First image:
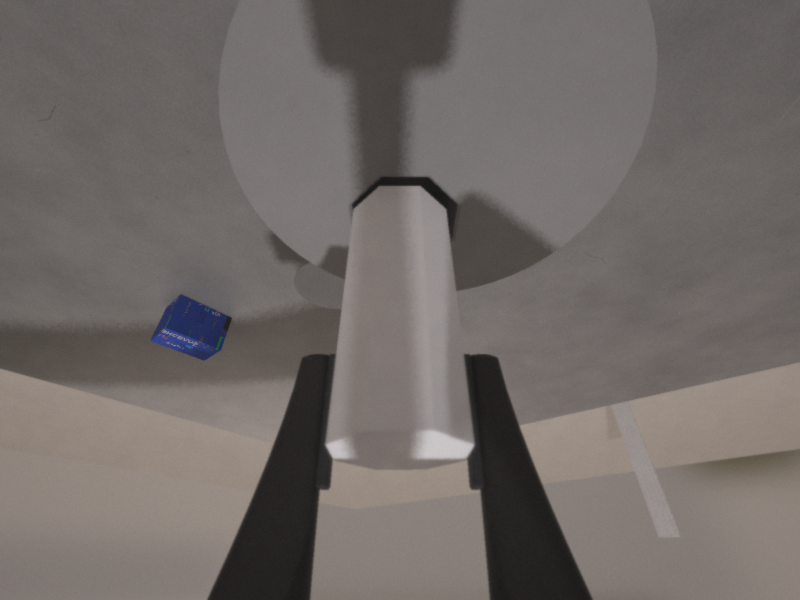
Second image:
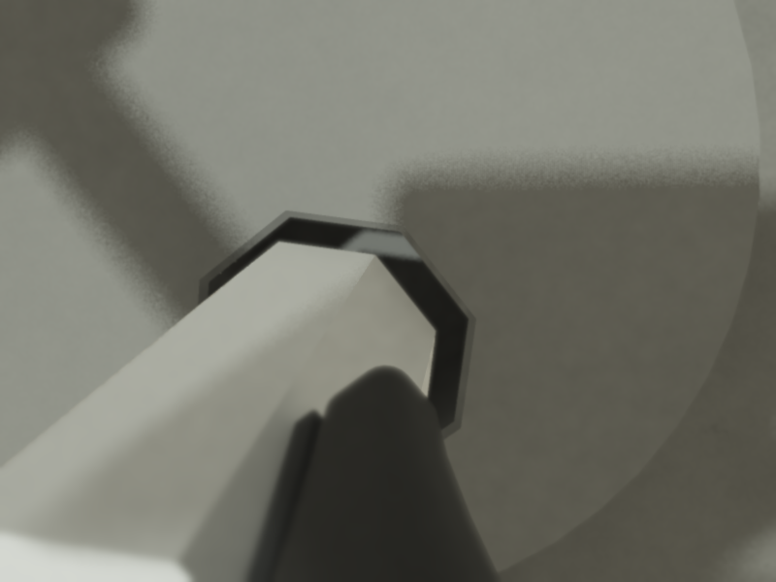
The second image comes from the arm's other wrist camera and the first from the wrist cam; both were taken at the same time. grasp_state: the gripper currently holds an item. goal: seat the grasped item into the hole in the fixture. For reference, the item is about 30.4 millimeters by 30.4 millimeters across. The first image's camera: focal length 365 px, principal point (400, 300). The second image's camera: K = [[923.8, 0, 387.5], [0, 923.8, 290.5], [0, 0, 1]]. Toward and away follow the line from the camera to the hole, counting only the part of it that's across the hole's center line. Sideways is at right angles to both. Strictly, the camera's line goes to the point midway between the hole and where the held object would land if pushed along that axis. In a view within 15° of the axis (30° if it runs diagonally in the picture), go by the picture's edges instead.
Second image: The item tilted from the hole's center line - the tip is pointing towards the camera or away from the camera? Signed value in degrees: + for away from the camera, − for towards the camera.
0

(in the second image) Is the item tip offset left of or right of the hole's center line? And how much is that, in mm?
Left, 1.2 mm

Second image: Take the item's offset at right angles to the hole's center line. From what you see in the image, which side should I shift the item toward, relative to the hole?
The right

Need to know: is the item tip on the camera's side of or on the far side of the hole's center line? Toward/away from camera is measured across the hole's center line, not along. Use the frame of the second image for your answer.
Far side

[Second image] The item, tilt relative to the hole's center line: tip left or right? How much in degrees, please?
0°
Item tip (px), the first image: (399, 224)
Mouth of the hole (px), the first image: (404, 223)
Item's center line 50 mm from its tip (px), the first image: (399, 352)
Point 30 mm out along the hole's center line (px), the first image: (405, 290)
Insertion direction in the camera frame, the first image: [0.00, -0.79, 0.61]
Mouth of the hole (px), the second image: (330, 354)
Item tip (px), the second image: (316, 359)
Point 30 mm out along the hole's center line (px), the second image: (277, 444)
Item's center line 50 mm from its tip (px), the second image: (194, 555)
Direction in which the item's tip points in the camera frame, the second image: [0.12, -0.24, 0.96]
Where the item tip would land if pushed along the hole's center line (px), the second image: (317, 356)
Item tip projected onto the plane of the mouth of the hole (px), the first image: (399, 221)
